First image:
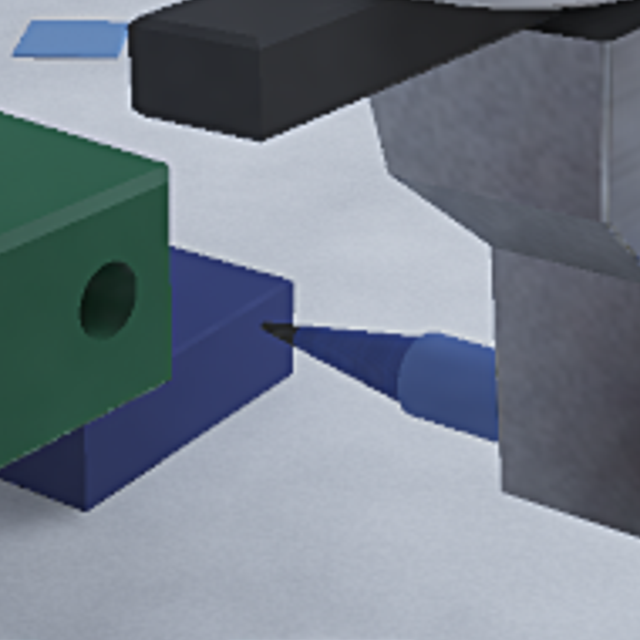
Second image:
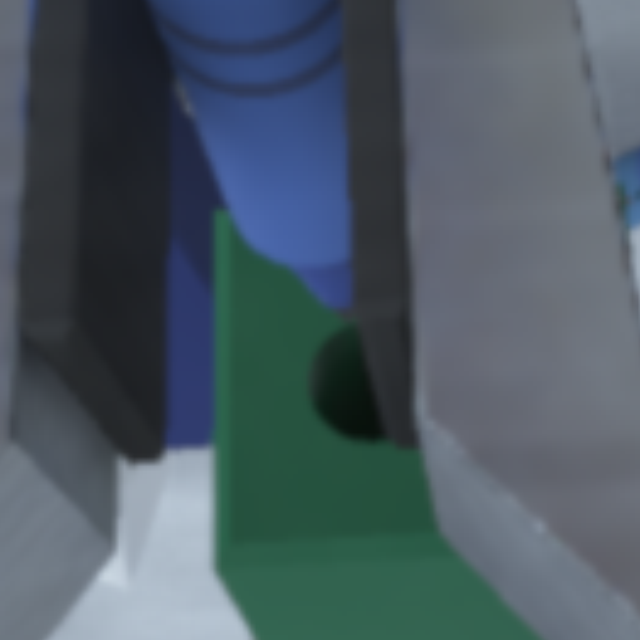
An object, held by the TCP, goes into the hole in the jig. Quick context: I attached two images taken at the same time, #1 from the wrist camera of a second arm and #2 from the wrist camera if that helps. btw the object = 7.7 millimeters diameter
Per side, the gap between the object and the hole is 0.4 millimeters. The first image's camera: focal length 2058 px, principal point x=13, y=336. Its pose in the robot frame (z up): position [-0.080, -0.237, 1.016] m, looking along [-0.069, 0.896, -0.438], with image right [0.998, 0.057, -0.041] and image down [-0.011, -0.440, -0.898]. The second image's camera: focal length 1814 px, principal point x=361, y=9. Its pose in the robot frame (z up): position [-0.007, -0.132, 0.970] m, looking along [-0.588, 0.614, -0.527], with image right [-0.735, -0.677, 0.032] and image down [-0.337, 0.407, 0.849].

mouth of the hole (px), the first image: x=108, y=301
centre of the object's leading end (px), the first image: x=263, y=325
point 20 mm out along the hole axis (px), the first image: x=264, y=360
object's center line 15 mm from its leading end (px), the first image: x=396, y=365
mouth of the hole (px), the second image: x=372, y=380
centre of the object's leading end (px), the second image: x=347, y=315
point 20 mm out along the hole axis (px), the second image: x=342, y=253
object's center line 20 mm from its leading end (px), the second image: x=306, y=168
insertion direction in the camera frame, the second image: [0.09, 0.52, 0.85]
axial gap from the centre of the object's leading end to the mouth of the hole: 20.0 mm
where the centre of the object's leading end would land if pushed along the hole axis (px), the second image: x=377, y=435
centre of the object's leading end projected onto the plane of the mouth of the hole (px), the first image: x=106, y=268

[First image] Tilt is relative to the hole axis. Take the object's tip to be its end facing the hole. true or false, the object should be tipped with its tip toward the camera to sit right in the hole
true

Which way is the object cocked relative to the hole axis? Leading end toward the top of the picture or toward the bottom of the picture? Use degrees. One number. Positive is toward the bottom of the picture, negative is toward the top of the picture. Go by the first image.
3

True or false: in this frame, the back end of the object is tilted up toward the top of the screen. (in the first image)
True

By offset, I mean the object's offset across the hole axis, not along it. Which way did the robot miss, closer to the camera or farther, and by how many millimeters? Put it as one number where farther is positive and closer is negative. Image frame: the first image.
-2.1 mm

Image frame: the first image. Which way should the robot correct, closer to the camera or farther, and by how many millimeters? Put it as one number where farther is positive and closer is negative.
+2.1 mm

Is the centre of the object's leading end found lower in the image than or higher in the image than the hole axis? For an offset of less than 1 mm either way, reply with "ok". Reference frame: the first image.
higher

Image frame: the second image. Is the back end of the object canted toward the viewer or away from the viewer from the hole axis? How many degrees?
3 deg toward
